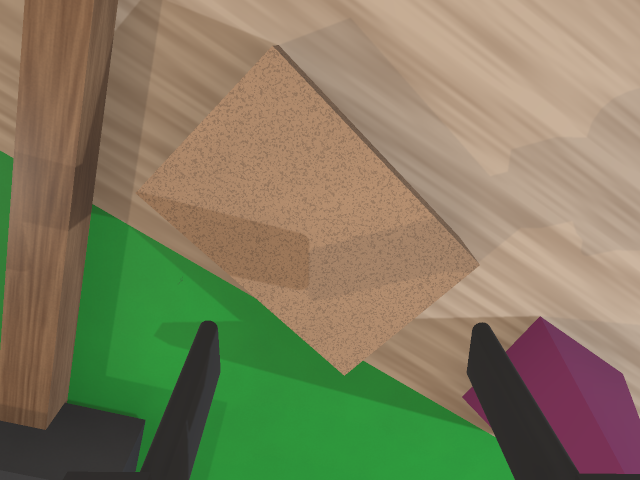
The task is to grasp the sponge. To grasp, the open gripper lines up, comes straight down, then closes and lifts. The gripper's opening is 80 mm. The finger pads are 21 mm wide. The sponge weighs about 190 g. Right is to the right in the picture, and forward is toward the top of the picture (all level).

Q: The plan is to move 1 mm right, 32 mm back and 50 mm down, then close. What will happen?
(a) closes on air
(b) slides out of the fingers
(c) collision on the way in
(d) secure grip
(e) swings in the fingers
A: b
